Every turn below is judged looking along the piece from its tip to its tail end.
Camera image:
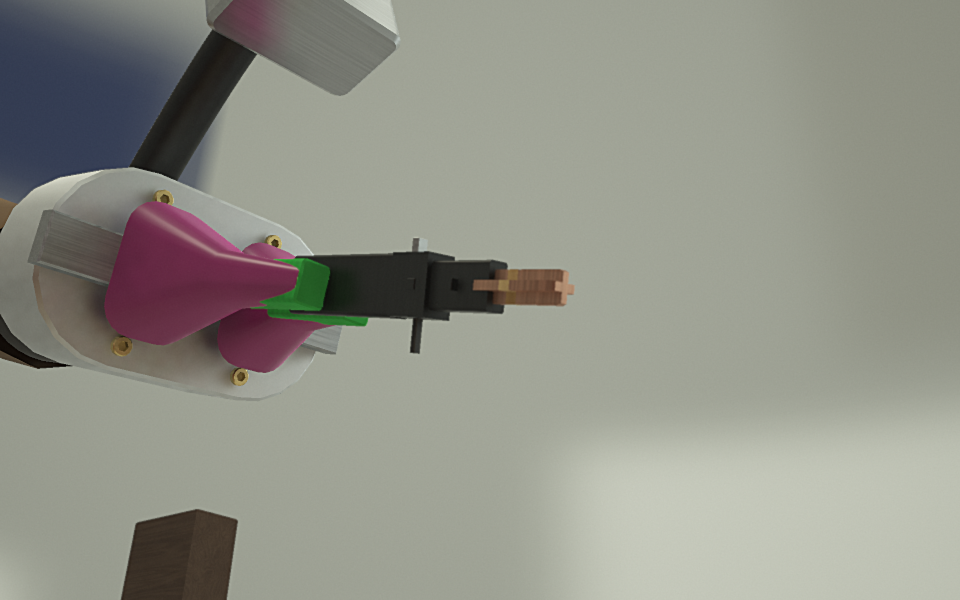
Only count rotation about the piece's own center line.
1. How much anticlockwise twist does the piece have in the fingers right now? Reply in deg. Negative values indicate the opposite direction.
10

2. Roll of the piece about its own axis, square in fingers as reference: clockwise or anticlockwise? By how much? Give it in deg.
10 degrees anticlockwise
